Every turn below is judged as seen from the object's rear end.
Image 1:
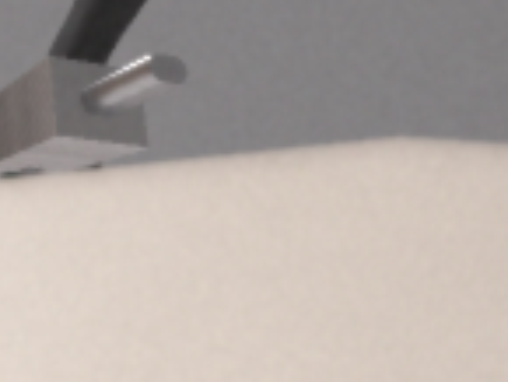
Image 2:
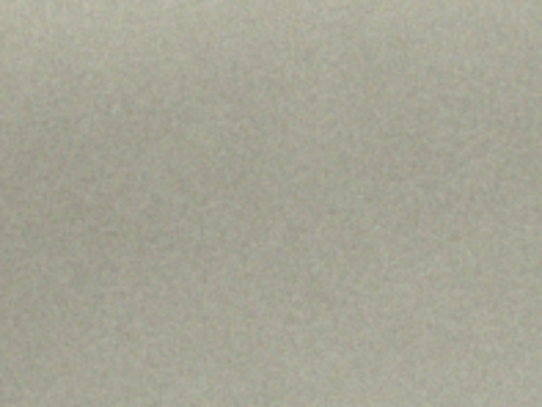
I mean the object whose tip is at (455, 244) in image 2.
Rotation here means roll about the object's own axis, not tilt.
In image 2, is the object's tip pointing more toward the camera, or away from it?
Away

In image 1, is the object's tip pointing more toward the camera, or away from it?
Toward
